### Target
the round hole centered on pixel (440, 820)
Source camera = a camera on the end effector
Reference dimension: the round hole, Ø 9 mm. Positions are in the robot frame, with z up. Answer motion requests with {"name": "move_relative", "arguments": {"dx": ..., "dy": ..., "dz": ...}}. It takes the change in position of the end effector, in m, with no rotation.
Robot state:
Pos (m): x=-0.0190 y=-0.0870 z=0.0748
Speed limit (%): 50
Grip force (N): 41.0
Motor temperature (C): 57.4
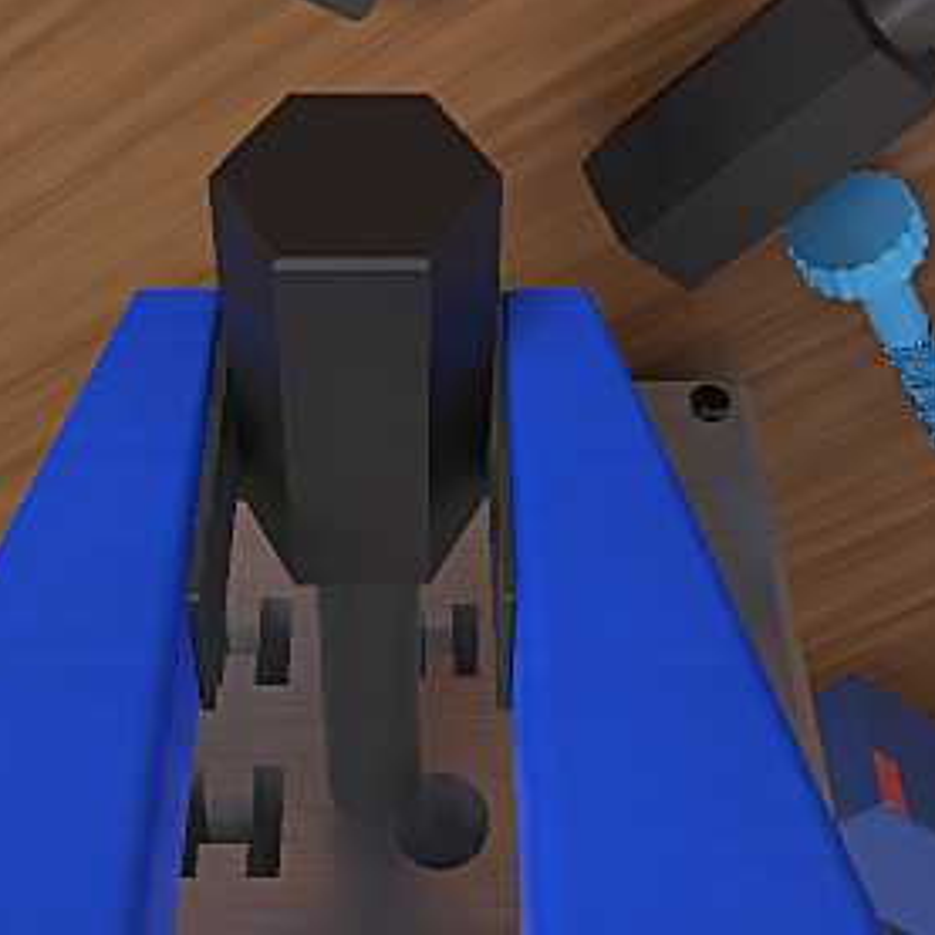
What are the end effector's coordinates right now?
x=-0.0190 y=-0.0870 z=0.0748
